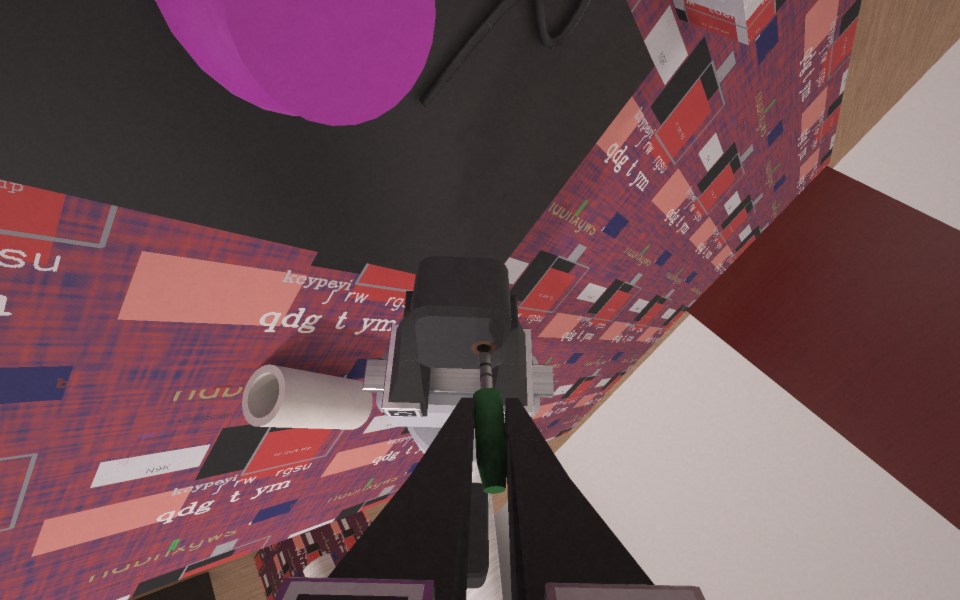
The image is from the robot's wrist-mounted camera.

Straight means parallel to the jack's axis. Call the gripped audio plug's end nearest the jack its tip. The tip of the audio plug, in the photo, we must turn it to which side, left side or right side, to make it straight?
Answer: right

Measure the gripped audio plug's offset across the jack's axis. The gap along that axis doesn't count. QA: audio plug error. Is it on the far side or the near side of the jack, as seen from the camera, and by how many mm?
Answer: Far side, 3 mm
